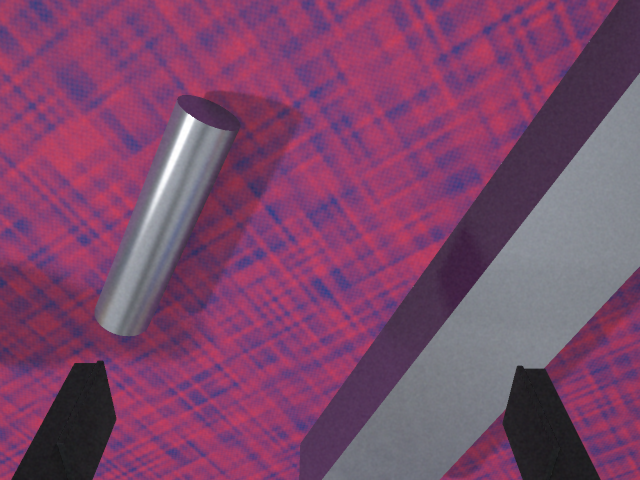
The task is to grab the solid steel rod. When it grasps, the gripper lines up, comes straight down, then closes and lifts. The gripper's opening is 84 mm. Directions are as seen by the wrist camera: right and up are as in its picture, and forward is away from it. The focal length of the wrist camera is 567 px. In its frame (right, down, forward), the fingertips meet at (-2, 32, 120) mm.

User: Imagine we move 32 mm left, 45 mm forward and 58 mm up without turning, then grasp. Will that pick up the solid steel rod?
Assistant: Yes.

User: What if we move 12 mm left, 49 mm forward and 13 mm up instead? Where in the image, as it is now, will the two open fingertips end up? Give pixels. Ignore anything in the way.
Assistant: (131, 301) and (414, 305)
